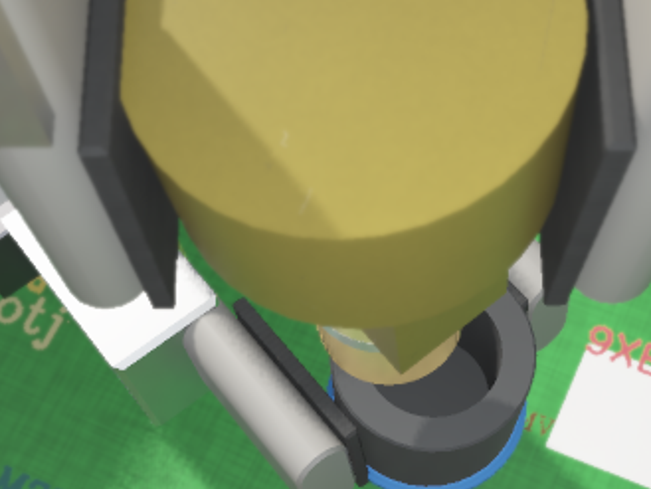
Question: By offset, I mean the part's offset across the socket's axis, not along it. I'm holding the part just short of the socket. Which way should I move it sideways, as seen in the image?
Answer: Right.

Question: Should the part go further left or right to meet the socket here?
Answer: right

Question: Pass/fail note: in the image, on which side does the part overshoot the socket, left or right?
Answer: Left

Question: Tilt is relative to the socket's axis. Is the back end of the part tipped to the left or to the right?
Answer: left

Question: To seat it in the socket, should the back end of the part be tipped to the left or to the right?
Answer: right
